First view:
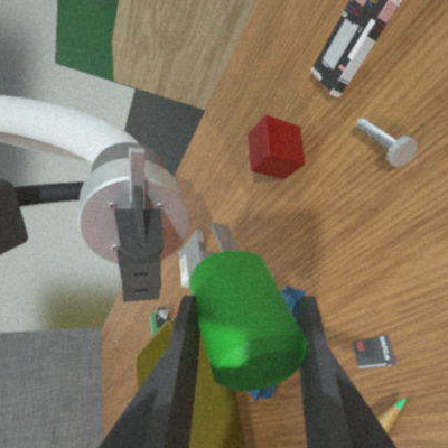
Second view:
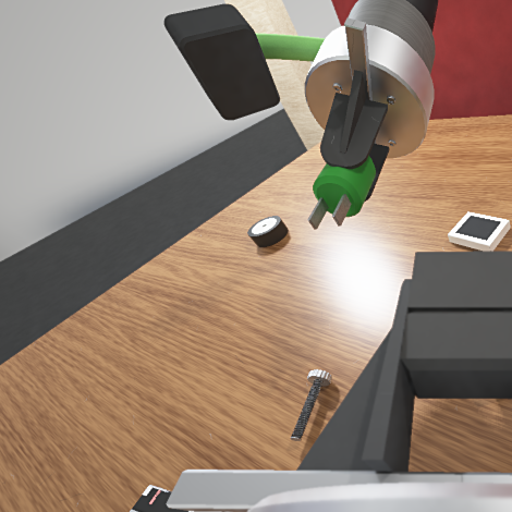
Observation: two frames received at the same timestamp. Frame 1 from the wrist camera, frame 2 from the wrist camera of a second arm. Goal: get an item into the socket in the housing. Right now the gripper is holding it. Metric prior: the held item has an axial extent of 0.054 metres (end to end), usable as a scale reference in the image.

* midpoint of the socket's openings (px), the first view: (141, 283)
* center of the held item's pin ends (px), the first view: (213, 238)
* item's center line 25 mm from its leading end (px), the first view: (232, 288)
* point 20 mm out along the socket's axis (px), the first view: (144, 308)
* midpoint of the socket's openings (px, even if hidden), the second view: (466, 275)
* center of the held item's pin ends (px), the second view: (324, 223)
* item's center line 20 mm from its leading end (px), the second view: (337, 198)
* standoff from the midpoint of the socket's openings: 49.8 mm
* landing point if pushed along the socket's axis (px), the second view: (283, 313)
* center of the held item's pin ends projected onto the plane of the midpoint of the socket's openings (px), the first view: (188, 176)

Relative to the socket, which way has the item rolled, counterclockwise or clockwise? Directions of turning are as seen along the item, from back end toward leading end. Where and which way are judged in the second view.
clockwise

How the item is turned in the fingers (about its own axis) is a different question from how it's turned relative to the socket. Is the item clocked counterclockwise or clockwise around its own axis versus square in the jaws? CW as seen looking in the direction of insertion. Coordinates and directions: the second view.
clockwise

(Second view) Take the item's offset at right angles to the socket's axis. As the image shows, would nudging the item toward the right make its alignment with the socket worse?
No

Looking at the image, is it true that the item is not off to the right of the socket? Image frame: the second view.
Yes

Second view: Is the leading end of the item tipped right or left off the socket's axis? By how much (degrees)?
left, 3°

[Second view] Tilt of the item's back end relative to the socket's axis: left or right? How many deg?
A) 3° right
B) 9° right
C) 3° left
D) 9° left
A

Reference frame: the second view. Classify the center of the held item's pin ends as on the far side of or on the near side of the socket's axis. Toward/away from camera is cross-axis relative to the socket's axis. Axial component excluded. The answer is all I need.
far side

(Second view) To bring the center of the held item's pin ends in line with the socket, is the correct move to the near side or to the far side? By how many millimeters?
near side, 43.6 mm

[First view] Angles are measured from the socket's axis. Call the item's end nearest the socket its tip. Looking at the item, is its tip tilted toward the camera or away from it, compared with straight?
toward
